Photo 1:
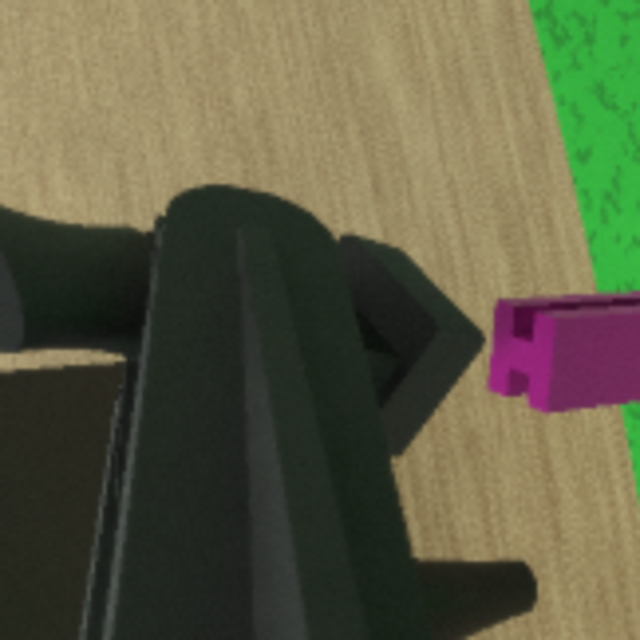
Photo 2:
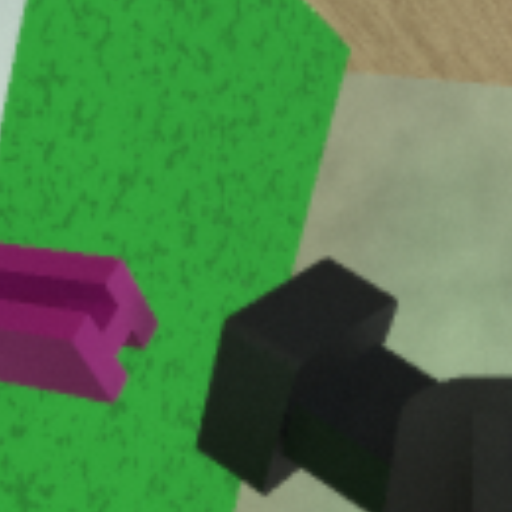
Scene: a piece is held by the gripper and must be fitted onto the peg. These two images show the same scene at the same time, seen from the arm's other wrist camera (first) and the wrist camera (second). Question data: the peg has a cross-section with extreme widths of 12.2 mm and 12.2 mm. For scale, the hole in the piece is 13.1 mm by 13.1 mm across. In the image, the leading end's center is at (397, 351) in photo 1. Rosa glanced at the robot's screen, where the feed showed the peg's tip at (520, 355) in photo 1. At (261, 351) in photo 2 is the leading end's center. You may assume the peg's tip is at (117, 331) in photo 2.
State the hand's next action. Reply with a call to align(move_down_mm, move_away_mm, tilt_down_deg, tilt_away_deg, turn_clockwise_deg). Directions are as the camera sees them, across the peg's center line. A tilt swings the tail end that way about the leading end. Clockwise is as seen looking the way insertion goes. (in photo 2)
align(0.6, -2.0, -21, -5, -25)

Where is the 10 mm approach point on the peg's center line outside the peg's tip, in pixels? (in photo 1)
(458, 361)

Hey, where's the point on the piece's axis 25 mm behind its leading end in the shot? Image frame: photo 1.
(255, 321)

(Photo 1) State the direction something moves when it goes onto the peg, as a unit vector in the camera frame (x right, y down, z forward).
[0.91, -0.07, 0.40]

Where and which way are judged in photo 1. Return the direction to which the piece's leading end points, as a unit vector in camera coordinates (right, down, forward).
[0.73, 0.13, 0.67]

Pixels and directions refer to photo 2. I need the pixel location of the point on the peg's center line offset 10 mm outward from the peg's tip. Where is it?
(189, 344)

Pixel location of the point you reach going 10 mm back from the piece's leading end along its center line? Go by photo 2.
(332, 398)

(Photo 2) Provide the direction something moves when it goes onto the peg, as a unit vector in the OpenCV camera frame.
[-0.91, -0.22, 0.34]

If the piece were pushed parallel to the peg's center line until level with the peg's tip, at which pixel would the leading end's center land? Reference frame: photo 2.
(128, 328)

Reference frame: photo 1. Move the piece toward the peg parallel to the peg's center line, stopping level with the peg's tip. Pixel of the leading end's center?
(513, 342)

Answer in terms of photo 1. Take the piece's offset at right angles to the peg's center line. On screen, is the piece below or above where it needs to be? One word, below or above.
above

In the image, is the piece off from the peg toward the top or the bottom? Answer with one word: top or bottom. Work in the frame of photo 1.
top

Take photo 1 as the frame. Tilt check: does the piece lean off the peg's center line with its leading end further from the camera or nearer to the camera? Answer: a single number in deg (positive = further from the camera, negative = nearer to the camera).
19.3
